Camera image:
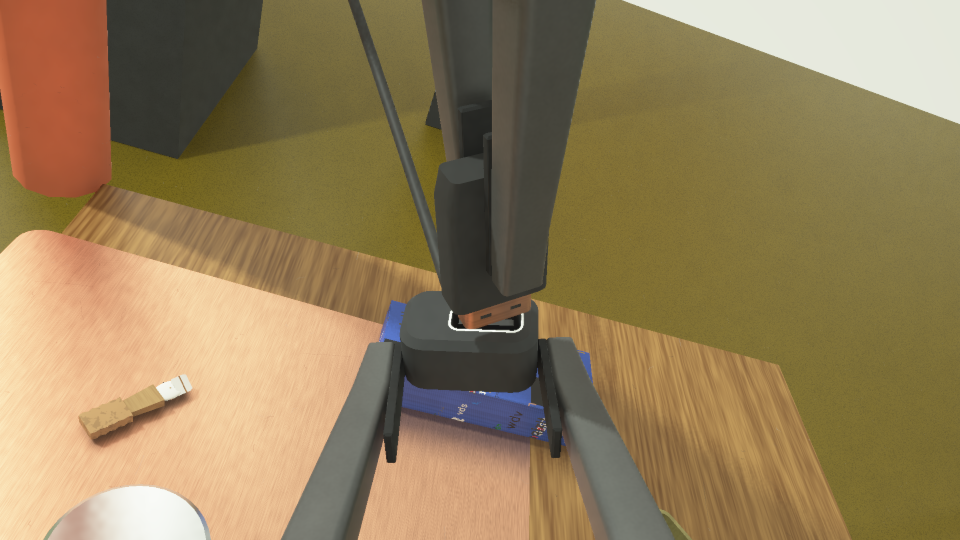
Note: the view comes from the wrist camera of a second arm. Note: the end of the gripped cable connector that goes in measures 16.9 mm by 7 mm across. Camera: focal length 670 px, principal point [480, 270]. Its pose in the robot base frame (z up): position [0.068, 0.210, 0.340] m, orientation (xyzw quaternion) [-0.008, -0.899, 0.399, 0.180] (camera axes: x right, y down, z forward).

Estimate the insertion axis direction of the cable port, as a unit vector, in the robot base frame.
[-0.33, 0.08, -0.94]

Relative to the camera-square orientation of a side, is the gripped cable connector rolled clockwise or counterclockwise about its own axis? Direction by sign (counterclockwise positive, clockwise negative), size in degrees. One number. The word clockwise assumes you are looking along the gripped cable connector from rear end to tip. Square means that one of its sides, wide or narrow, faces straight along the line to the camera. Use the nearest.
+24

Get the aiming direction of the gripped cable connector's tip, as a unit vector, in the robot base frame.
[-0.33, 0.08, -0.94]

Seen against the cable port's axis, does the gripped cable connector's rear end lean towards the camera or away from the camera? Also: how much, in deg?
0°

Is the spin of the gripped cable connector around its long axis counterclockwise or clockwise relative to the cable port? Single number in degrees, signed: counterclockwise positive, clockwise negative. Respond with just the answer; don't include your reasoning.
+28

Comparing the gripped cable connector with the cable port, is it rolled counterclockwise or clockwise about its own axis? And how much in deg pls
counterclockwise, 28°

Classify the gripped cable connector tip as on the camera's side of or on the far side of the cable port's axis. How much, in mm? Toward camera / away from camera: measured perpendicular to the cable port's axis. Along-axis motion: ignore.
camera's side, 4.6 mm
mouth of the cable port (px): [486, 319]
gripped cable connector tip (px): [494, 311]
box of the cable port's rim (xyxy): [451, 308, 521, 330]
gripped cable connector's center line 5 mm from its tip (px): [494, 296]
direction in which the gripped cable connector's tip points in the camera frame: [0.02, 0.77, 0.64]
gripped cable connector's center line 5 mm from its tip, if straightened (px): [494, 296]
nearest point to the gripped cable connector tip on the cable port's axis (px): [485, 298]
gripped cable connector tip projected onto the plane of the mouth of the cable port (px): [494, 332]
